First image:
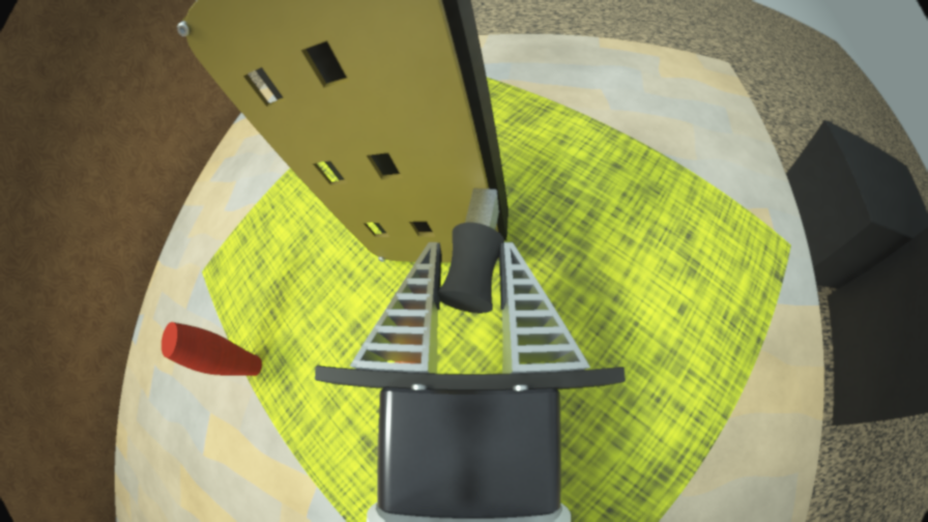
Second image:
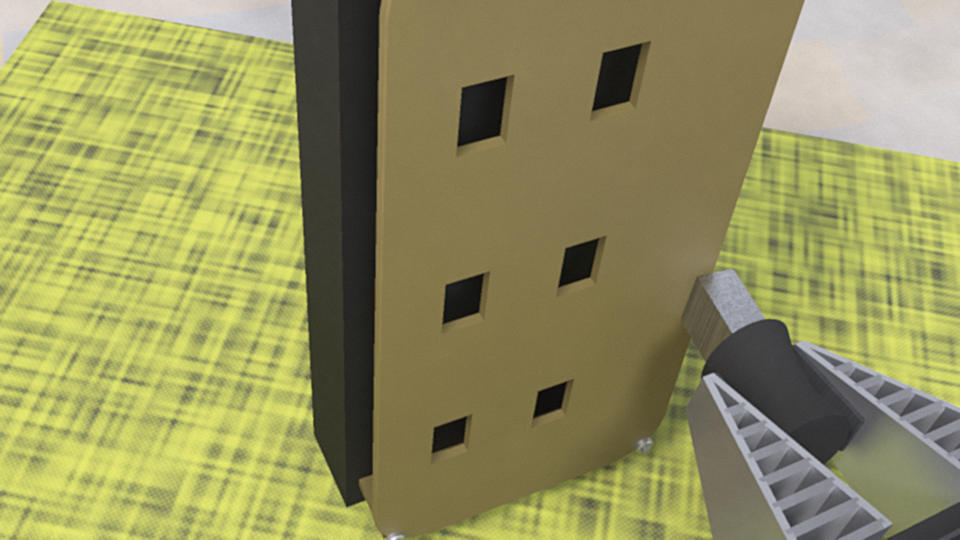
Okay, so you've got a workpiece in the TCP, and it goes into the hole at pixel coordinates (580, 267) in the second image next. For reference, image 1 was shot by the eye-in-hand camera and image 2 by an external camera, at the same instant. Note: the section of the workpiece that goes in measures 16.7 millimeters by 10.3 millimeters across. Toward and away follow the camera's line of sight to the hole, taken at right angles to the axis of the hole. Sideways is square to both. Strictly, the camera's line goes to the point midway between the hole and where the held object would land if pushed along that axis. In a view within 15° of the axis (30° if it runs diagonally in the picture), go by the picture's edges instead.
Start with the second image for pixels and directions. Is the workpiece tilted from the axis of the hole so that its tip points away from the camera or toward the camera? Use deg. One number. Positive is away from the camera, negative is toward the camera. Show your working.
If it were straight, the workpiece would be seen about 62° from end-on
It's seen about 59° from end-on
Its tail end leans 62 - 59 = 3° toward the camera, so its tip points away from the camera
=> 3
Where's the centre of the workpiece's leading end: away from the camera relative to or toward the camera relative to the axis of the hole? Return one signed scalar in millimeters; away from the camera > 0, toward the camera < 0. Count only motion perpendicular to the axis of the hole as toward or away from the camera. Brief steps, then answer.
The second image: tip at [705, 293], hole at [580, 267]
The first image: tip at [486, 199], hole at [384, 166]
Let g be the gap along the axis, d the offset away from the second image's camera, and s the offset to the right in the second image
s ≈ 20.4 mm
In the second image it looks 23.4 mm out along the axis: 0.84 g + 0.54 d - 0.02 s = 23.4
In the first image it looks 47.8 mm across the axis (right is positive): 0.91 d + 0.41 s = 47.8
Solving: g = 0.5 mm, d = 43.3 mm
=> 43.3
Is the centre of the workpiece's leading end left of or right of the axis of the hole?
Right
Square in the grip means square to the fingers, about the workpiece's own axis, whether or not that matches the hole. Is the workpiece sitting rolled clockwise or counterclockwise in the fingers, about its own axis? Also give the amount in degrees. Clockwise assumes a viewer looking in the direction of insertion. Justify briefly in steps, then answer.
Across its tip, its midline runs from [688, 297] to [722, 290]
Square in the fingers, that would run from [689, 295] to [721, 292]
So it's rolled about 8° counterclockwise
=> 8° counterclockwise
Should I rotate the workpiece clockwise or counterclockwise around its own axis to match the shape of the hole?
Counterclockwise
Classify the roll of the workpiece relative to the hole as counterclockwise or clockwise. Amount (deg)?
3° clockwise
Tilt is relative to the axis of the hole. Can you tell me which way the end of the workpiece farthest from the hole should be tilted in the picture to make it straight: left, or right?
Right
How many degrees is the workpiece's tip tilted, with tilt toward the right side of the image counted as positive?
5°
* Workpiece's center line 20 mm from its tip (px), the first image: [478, 237]
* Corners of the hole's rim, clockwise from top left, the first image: [365, 155], [388, 152], [402, 178], [381, 179]
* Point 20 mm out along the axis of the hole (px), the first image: [373, 205]
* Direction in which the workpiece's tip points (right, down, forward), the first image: [0.20, -0.91, 0.37]
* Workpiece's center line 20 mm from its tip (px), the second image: [742, 353]
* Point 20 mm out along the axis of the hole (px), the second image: [624, 331]
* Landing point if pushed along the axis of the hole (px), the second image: [704, 291]
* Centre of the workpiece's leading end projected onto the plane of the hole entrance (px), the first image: [486, 198]
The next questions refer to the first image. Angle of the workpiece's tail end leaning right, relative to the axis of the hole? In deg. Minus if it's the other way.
-5
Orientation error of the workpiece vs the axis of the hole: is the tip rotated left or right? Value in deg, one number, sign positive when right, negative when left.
5
